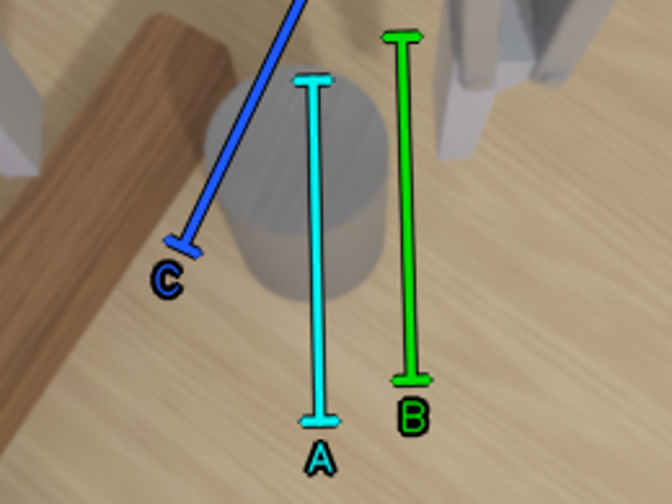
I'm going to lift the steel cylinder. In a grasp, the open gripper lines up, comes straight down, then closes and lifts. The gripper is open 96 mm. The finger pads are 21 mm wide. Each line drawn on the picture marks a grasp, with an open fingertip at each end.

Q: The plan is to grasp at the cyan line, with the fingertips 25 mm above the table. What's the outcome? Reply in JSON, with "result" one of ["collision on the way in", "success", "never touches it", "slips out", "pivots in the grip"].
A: {"result": "success"}
